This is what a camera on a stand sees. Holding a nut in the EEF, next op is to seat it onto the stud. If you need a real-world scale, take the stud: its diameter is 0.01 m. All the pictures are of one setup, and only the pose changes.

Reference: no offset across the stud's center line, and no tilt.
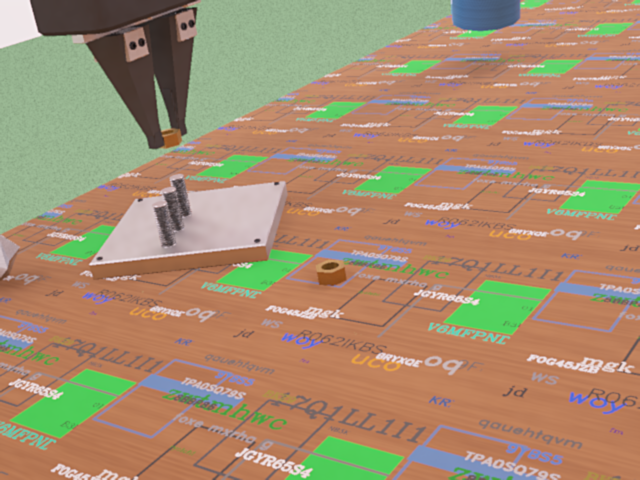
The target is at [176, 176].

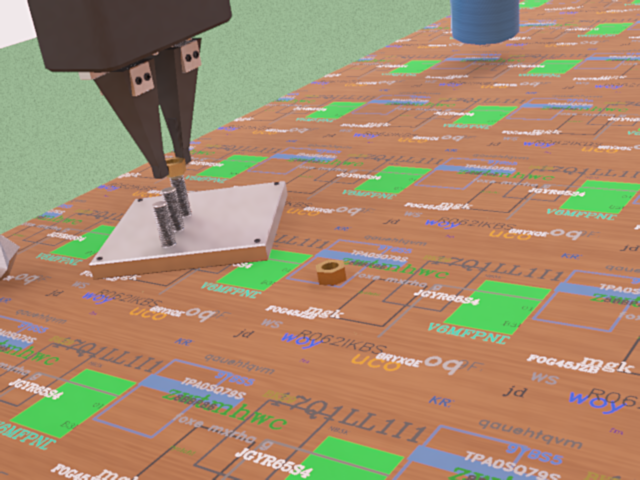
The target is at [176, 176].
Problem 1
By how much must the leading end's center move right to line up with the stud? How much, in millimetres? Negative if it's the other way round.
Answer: 1.5
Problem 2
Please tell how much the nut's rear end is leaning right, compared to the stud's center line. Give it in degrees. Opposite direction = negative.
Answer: 4
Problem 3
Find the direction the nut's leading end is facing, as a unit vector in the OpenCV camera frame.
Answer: [0.09, 0.92, 0.39]

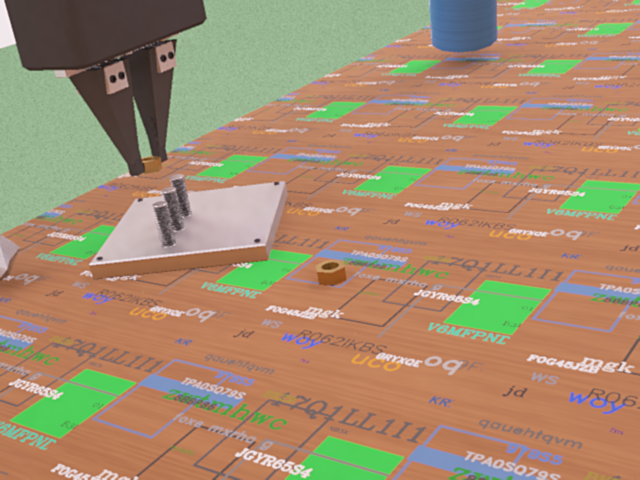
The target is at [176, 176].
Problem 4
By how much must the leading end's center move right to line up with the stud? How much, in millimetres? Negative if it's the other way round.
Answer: 16.9
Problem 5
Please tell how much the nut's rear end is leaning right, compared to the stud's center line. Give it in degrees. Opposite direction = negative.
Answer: 4
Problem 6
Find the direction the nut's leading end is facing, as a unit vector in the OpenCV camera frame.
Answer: [0.09, 0.95, 0.31]

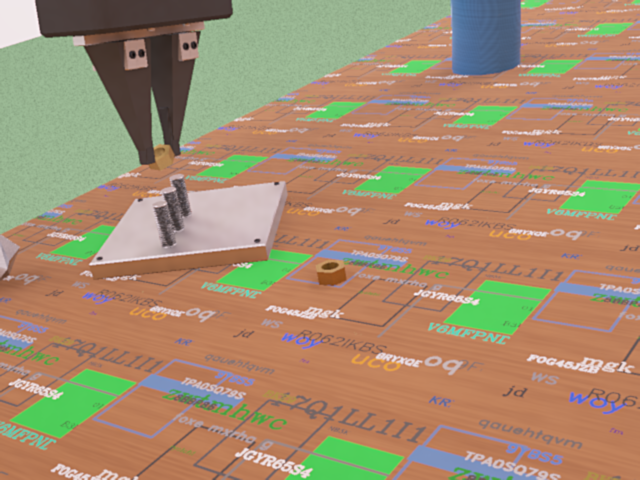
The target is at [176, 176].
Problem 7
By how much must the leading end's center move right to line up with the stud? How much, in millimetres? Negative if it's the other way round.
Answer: 6.8
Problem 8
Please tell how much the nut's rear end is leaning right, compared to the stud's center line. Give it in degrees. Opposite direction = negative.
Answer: -12
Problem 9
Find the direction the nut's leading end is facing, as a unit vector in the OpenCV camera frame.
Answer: [0.29, 0.71, 0.64]

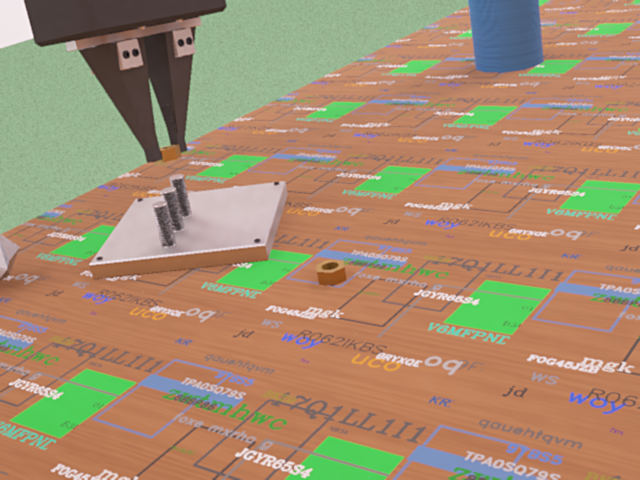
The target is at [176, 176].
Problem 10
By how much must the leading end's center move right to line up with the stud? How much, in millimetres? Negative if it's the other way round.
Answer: 2.9
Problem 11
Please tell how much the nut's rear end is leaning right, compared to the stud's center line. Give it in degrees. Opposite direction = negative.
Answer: -1
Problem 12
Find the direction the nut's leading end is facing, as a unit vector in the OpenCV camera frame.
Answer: [0.19, 0.95, 0.24]

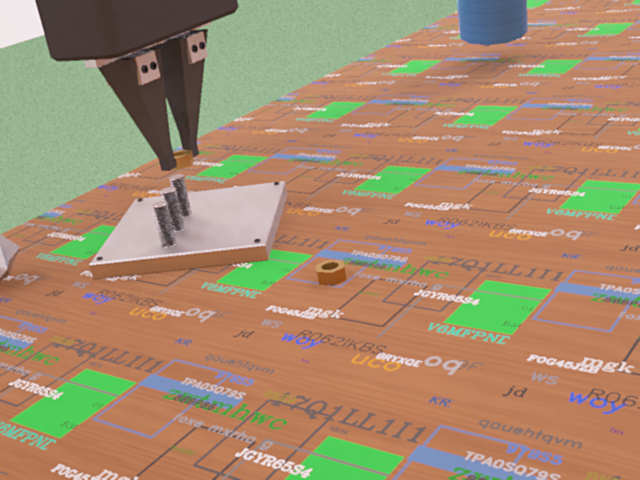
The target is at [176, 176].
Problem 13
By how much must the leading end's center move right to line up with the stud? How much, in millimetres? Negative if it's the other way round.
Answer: -4.7
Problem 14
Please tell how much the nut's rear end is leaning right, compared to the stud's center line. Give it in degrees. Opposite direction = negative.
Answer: 0
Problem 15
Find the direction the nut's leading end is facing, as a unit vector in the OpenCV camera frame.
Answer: [0.15, 0.91, 0.38]

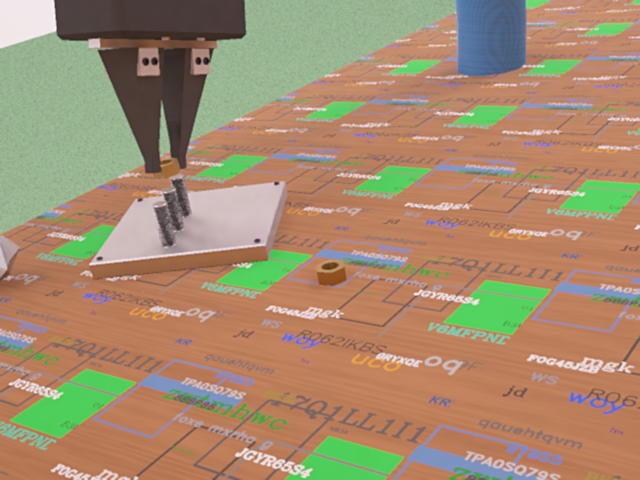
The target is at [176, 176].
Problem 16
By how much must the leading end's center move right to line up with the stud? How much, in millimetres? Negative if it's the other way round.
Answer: 5.5
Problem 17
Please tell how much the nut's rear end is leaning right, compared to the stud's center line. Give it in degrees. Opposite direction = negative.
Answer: -2
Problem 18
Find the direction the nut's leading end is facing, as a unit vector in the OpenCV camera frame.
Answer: [0.18, 0.90, 0.40]
